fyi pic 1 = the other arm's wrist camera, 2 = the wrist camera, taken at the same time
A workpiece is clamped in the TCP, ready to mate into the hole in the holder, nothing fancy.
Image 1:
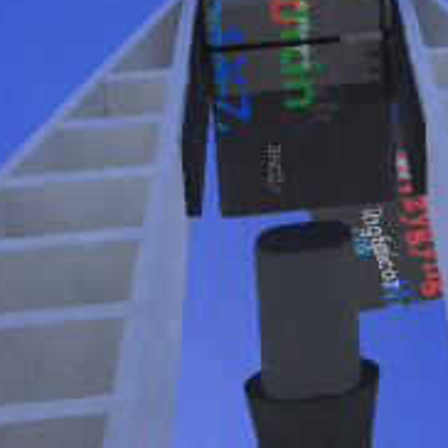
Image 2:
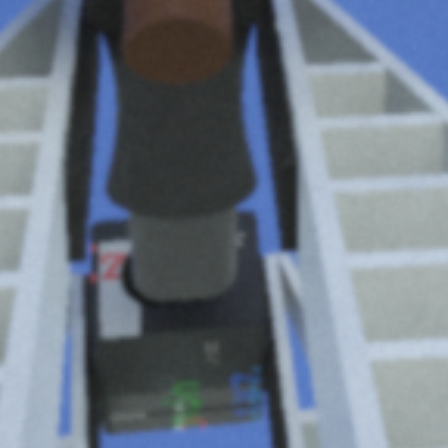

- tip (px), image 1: (304, 236)
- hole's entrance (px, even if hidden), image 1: (307, 176)
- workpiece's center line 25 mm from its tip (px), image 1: (315, 426)
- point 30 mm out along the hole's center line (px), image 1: (320, 402)
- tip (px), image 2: (184, 274)
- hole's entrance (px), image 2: (176, 271)
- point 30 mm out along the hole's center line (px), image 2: (171, 123)
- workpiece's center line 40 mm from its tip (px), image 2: (178, 61)
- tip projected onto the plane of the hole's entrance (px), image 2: (185, 298)
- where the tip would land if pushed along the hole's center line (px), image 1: (301, 192)

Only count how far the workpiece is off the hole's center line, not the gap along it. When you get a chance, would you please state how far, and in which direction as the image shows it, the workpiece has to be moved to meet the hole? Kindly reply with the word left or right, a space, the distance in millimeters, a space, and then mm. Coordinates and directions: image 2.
left 0.9 mm

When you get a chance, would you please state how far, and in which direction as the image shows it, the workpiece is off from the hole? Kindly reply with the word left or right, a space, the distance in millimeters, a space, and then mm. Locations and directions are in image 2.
right 0.9 mm

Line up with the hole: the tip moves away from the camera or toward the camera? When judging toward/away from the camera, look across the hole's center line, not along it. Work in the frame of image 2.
away

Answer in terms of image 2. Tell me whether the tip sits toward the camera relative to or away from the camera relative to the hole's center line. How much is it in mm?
toward, 3.5 mm

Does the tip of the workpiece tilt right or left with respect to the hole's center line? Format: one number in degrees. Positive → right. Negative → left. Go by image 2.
0
